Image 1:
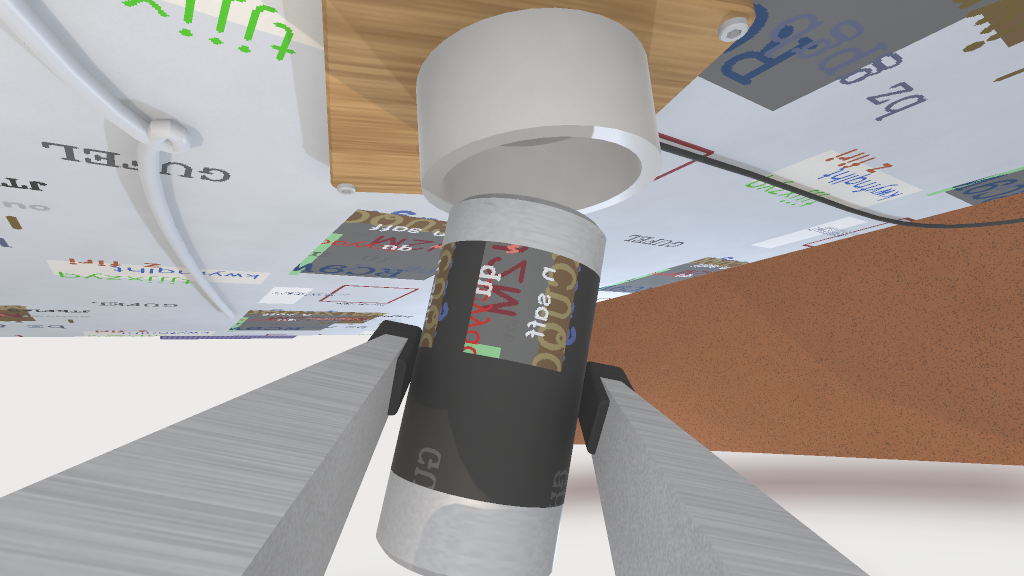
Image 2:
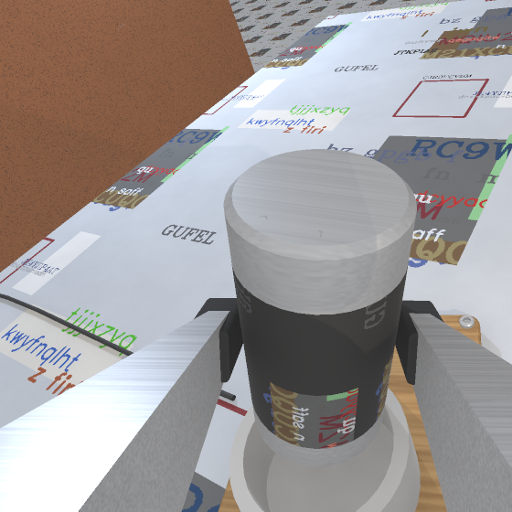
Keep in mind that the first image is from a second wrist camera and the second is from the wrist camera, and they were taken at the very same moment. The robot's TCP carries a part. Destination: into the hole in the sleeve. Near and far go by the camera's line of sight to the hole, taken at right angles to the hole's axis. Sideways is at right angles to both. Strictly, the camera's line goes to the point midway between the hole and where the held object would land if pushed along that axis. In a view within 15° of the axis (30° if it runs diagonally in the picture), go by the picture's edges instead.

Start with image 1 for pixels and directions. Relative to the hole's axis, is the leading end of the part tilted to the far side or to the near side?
far side
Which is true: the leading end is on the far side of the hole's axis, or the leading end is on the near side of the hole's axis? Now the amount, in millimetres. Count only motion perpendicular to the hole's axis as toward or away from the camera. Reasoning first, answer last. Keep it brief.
Image 1: leading end at (528, 223), hole at (540, 184)
Image 2: leading end at (318, 406), hole at (316, 442)
Let g be the gap along the axis, d the offset away from image 1's camera, and s the offset to the right in image 1
s ≈ -4.2 mm
In image 1 it looks 10.0 mm out along the axis: 0.93 g + 0.37 d + 0.01 s = 10.0
In image 2 it looks 9.2 mm out along the axis: 0.52 g + 0.81 d + 0.26 s = 9.2
Solving: g = 7.7 mm, d = 7.8 mm
Final answer: far side, 7.8 mm
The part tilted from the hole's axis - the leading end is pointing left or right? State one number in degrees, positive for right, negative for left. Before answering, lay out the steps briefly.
Leading end at (528, 223)
50 mm back along its center line: (492, 408)
If it were straight, that would be at (546, 411)
The difference has a component of 52.8 px left
At about 3.93 px/mm, that's 52.8 / 3.93 = 13.4 mm
Its tail end leans asin(13.4 / 50) = 16° that way, so its leading end points right
Final answer: 16
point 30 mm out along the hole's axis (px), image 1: (551, 297)
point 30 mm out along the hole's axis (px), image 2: (289, 393)
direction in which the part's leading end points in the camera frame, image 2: [-0.02, 0.77, 0.63]
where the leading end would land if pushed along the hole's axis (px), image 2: (324, 418)
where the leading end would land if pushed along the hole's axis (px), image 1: (526, 196)
